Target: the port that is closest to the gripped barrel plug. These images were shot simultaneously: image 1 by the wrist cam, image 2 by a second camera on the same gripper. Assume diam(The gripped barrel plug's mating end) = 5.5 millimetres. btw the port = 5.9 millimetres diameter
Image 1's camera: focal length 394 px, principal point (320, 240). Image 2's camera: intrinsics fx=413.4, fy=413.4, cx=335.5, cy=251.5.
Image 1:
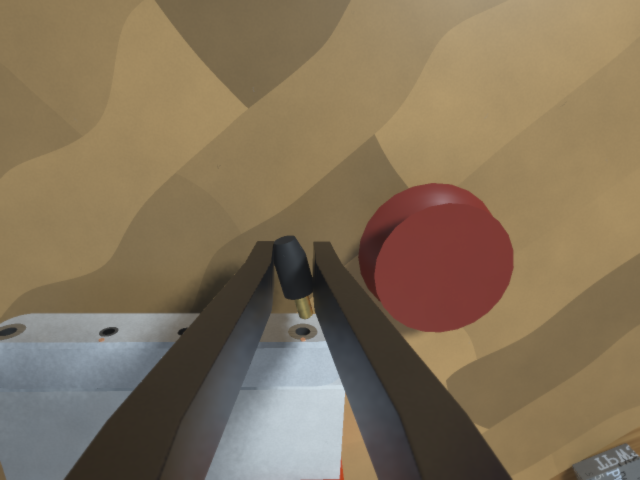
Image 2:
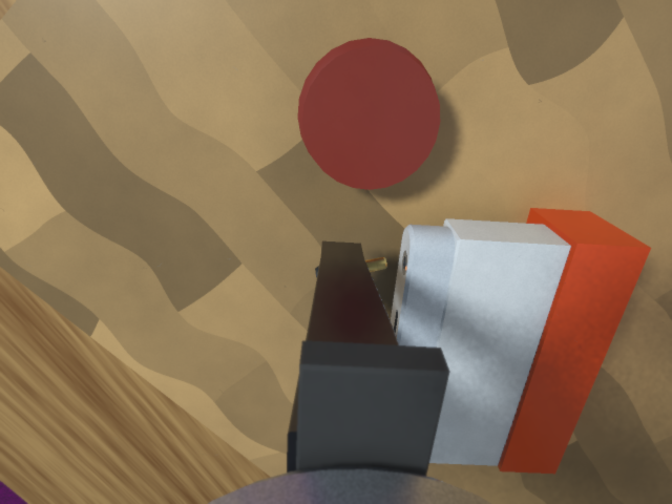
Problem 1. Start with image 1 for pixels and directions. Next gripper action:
Tilt the gripped barrel plug's back end 15 degrees right, pivoting on its tip. Move the gripped barrel plug 1.4 mm left and 3.5 mm farther from the camera. Then slide it straight in.
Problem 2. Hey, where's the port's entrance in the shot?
(302, 331)
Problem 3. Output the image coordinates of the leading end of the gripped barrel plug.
(306, 316)
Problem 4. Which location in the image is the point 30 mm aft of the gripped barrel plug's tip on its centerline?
(285, 244)
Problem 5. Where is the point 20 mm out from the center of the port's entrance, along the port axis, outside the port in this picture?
(303, 285)
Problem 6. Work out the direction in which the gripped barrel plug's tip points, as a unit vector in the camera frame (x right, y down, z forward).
[0.23, 0.90, 0.36]
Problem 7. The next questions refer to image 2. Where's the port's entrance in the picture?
(404, 262)
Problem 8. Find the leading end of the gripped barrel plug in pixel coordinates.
(386, 262)
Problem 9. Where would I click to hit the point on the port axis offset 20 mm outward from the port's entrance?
(360, 260)
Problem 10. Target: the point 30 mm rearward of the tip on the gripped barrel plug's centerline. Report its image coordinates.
(320, 275)
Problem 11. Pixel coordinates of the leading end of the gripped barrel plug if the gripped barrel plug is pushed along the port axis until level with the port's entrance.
(406, 263)
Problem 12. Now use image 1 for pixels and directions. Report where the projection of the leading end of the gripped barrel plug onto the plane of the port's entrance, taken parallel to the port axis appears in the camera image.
(306, 336)
